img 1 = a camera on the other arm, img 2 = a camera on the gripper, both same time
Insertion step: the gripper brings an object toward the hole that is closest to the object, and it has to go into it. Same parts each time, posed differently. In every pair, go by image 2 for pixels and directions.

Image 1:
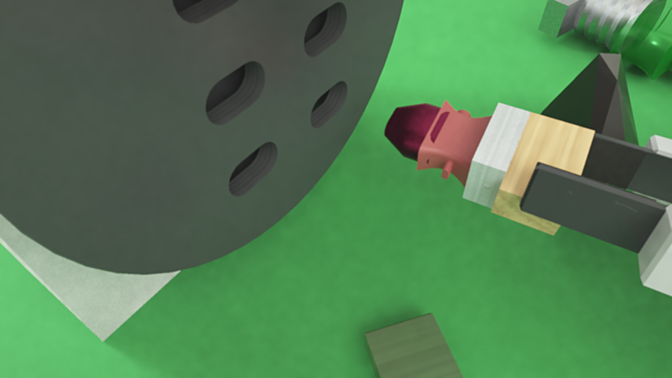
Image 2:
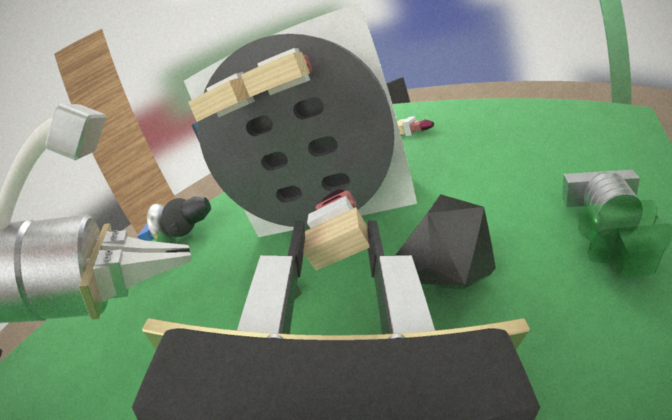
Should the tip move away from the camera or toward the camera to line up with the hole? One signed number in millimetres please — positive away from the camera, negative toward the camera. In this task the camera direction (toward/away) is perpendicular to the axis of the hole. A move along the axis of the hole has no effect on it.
+2.7

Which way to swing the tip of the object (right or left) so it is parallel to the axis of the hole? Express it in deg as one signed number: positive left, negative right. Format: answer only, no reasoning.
-7

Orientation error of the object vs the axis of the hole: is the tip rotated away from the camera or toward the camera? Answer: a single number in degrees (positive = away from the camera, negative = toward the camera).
+4

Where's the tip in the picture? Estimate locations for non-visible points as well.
[336, 195]

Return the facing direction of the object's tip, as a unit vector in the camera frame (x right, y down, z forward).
[0.00, -0.49, 0.87]

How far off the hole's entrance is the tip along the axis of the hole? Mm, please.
22.9 mm

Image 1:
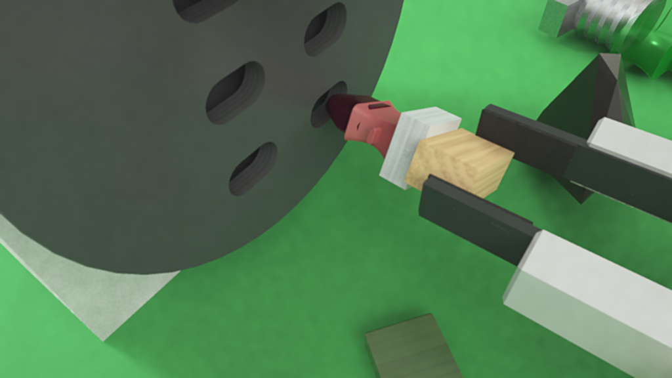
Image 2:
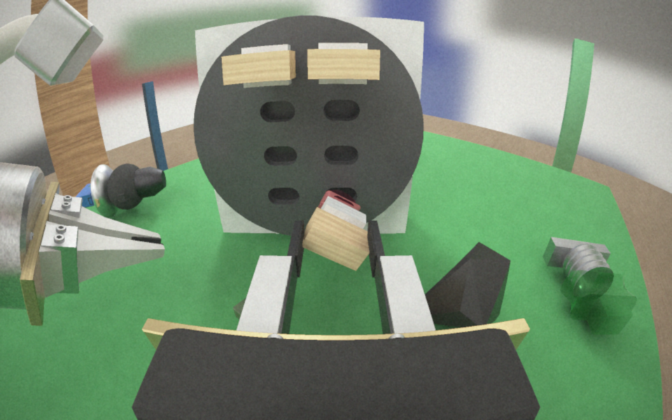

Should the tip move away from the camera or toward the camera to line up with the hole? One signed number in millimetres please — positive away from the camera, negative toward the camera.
+1.7

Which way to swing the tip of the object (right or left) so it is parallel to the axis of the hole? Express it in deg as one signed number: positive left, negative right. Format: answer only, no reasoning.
+4

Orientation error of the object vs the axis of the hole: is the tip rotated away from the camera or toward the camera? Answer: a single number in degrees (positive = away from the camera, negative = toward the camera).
0

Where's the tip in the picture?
[341, 195]

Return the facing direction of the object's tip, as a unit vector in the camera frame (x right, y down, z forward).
[0.07, -0.49, 0.87]

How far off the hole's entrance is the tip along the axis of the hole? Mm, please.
2.6 mm

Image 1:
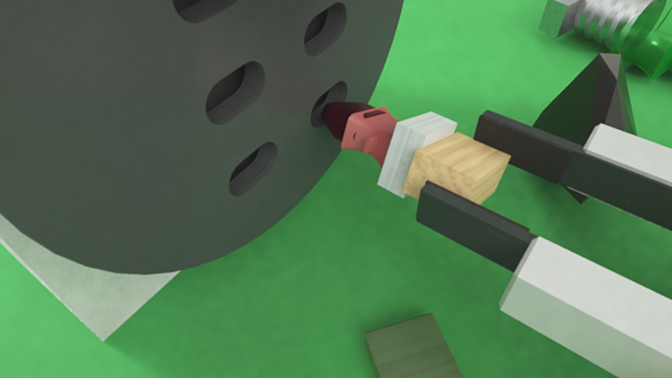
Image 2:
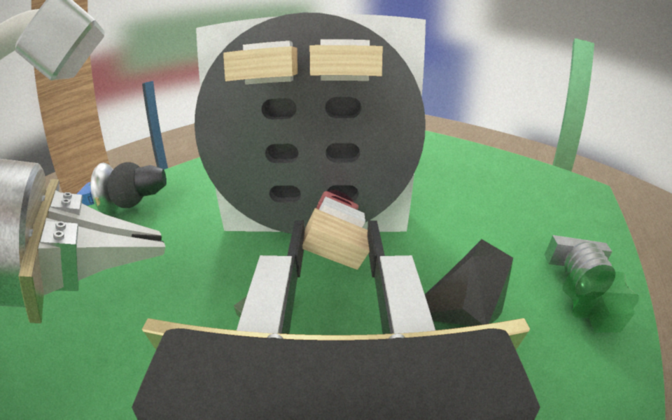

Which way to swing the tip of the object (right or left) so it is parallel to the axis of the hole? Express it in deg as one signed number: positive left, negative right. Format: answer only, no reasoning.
+2

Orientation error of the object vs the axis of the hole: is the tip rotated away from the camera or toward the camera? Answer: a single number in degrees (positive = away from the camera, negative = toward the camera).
0

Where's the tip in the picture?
[338, 195]

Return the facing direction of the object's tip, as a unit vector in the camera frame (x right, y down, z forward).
[0.04, -0.49, 0.87]

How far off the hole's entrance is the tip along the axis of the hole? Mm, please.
2.5 mm

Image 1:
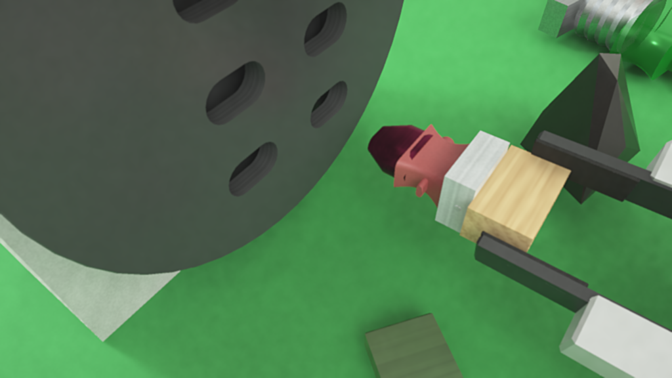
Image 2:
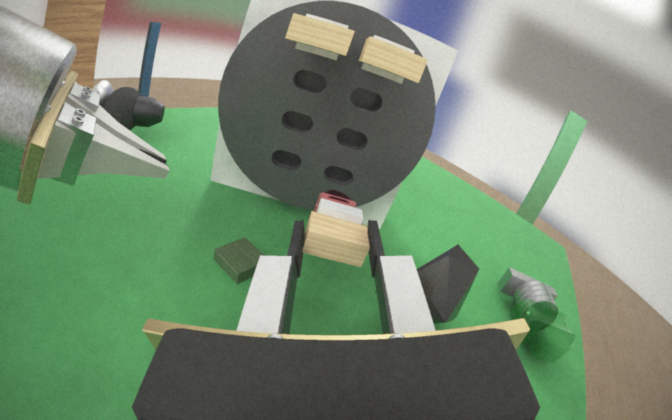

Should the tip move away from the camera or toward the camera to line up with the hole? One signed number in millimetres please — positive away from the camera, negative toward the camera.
-5.2

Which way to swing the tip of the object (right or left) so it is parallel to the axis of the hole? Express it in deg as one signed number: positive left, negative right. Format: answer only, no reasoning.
0

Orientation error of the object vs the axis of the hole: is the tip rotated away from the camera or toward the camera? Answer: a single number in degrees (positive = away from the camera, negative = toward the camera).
0

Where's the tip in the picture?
[335, 195]

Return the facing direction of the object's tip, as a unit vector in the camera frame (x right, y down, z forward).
[0.00, -0.49, 0.87]

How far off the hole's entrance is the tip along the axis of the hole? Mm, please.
20.0 mm
